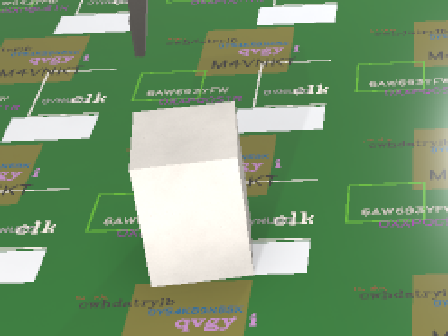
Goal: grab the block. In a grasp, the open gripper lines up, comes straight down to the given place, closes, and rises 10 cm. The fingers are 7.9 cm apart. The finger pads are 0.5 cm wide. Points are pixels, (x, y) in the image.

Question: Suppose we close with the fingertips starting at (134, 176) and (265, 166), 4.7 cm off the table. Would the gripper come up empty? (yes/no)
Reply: no
